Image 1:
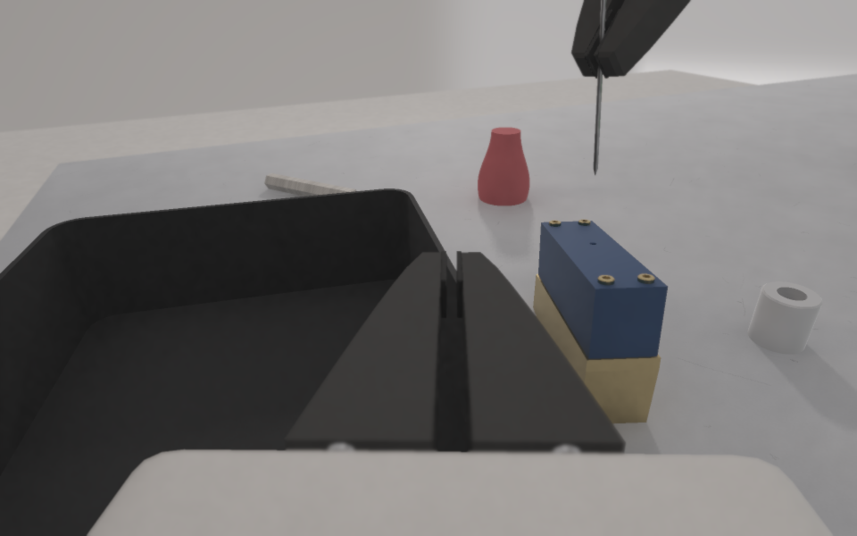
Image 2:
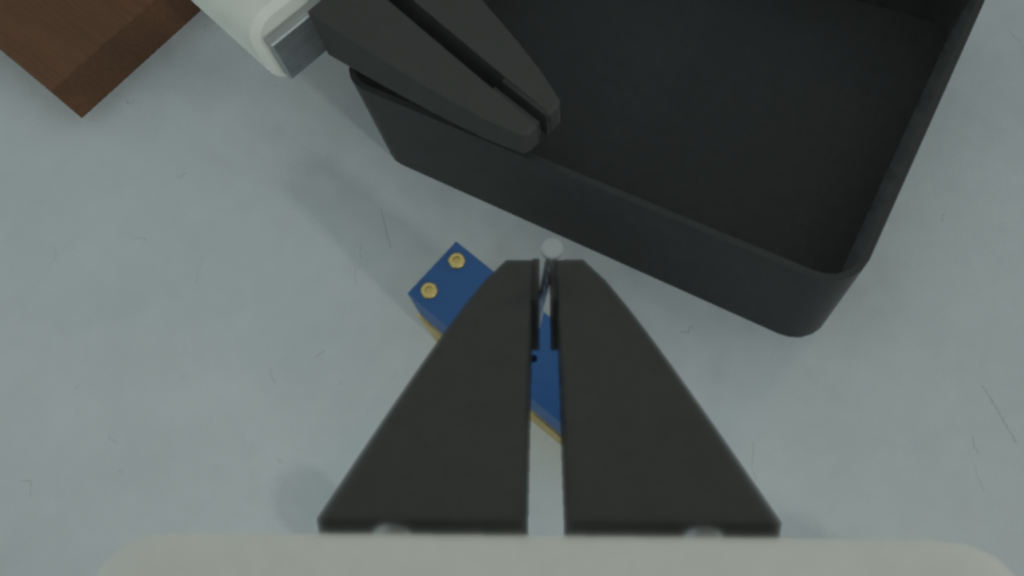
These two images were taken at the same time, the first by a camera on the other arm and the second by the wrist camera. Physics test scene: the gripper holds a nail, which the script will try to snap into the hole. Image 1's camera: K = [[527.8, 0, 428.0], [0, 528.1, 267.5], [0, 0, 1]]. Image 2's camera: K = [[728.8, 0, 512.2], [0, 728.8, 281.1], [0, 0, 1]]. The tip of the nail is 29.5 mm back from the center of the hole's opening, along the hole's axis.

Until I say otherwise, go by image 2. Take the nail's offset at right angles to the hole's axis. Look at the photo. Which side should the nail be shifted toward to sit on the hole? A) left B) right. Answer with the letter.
A
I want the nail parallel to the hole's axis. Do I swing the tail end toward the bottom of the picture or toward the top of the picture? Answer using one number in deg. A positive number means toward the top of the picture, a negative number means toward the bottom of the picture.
+1.3
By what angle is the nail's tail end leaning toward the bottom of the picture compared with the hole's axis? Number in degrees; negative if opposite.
+1.3
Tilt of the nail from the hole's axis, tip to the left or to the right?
left
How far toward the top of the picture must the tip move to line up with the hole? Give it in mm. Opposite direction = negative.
-1.3
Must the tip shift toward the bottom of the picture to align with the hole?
yes
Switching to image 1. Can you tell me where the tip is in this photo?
[595, 175]
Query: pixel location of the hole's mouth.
[593, 243]
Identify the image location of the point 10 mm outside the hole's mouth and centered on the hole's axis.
[595, 221]
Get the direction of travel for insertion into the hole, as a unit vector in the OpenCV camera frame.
[0.02, 0.93, 0.36]
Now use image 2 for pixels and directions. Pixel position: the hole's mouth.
[533, 358]
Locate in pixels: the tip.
[535, 332]
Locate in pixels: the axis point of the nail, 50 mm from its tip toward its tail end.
[545, 282]
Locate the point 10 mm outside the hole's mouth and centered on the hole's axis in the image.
[532, 351]
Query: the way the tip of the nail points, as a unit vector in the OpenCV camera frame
[-0.02, 0.30, 0.95]
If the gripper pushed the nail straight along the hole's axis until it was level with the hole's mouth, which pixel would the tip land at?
[536, 354]
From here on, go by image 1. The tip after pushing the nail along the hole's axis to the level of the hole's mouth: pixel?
[589, 243]
